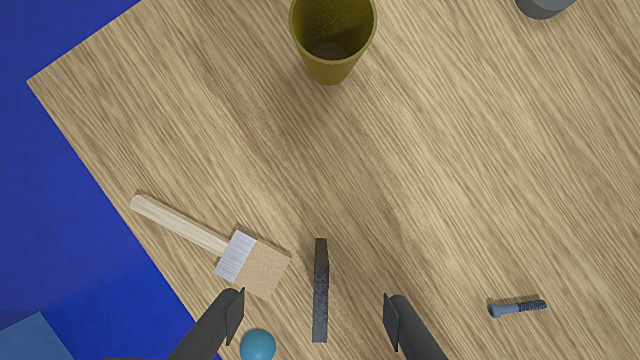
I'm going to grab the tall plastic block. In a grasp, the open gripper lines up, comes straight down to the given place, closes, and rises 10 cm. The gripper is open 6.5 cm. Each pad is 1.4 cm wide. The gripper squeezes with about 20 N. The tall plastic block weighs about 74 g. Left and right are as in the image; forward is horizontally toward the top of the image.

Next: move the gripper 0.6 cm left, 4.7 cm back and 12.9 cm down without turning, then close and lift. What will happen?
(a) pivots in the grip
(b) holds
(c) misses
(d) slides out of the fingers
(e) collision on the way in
b

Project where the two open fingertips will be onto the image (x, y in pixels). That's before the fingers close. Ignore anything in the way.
(275, 287) and (344, 289)

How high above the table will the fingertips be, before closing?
7.2 cm

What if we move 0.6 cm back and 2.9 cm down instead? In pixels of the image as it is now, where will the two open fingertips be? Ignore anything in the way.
(258, 288) and (371, 292)

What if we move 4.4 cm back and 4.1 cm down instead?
(262, 341) and (367, 345)
